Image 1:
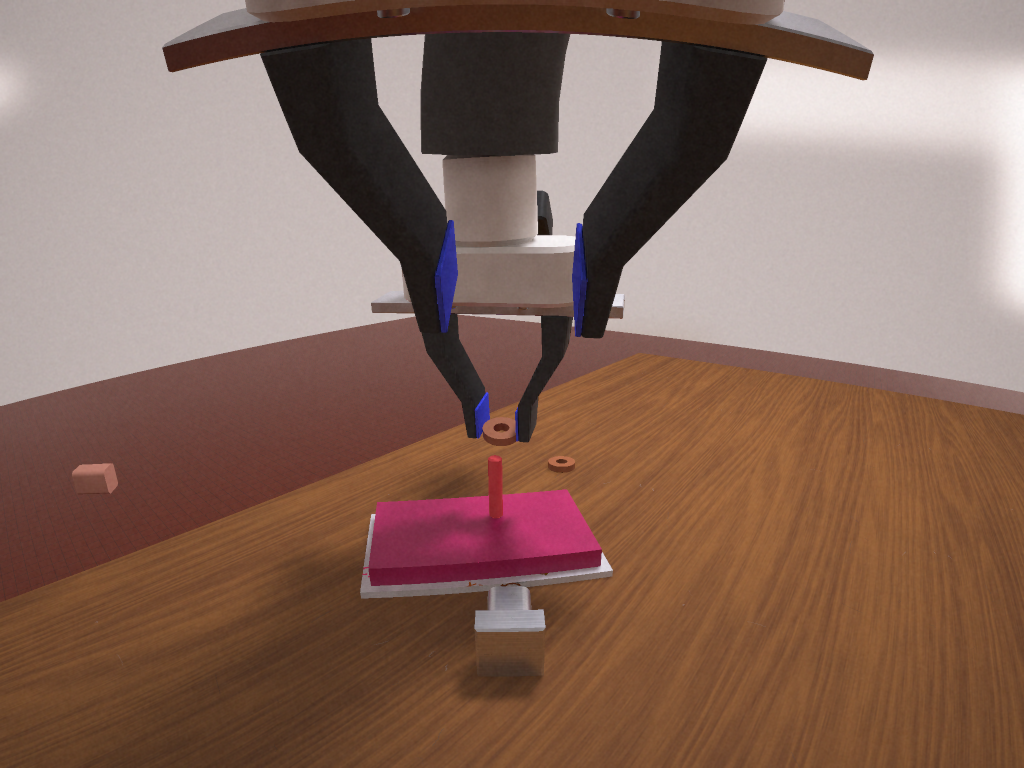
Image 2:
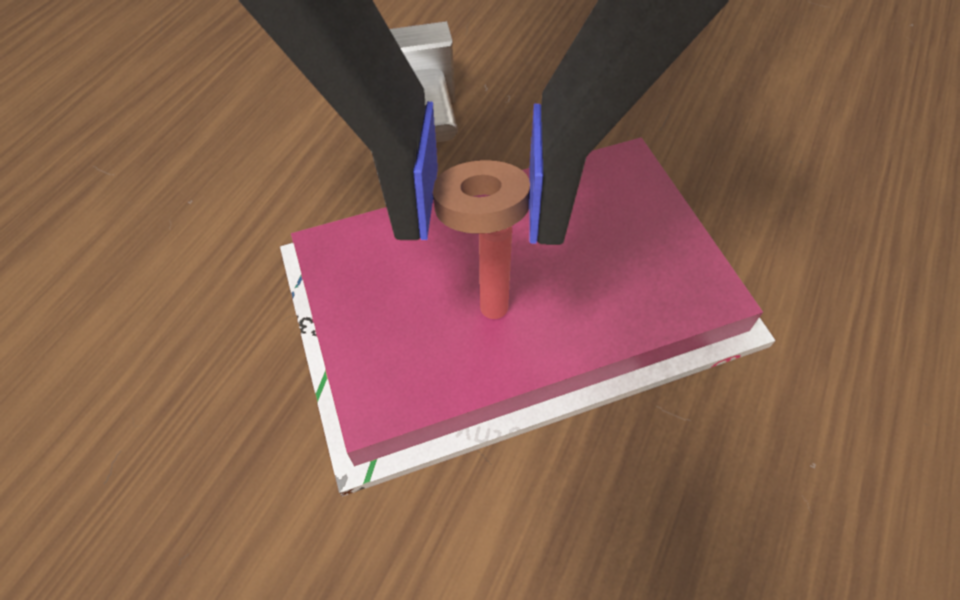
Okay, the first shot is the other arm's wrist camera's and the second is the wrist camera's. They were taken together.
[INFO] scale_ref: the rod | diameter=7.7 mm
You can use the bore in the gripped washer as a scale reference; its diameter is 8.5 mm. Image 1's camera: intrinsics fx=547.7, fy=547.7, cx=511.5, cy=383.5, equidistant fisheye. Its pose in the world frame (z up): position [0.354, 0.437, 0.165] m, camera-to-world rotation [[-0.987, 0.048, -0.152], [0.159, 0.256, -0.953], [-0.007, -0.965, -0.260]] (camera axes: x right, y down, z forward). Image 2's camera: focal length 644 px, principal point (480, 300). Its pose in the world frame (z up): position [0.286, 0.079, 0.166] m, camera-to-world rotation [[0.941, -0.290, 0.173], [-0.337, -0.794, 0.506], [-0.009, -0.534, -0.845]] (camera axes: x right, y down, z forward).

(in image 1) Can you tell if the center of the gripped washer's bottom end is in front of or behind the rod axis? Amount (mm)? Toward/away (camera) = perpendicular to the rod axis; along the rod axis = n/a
Behind, 3 mm
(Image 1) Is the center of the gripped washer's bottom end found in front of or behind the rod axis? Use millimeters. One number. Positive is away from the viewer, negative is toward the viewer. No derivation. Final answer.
3
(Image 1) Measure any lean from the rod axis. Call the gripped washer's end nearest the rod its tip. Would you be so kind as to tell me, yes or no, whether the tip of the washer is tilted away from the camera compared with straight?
Yes
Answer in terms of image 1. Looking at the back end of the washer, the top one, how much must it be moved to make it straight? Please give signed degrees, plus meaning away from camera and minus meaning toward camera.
+16°
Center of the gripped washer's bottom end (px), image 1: (501, 435)
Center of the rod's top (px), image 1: (494, 457)
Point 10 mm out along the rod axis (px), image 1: (494, 440)
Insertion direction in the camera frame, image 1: [0.01, 0.97, 0.26]
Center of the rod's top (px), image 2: (495, 225)
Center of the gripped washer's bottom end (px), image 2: (482, 205)
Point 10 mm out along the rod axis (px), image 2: (496, 196)
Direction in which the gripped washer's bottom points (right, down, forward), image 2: [0.06, 0.74, 0.67]
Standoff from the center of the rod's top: 11 mm
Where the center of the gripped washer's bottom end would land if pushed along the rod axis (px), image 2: (482, 239)
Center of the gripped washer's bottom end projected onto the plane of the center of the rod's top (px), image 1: (501, 454)
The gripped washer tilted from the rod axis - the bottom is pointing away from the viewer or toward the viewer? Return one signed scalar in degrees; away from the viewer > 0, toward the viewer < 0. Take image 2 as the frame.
-15
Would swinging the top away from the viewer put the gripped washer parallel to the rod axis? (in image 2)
No
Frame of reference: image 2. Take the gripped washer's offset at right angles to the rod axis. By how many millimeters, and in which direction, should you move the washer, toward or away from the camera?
4 mm away from the camera
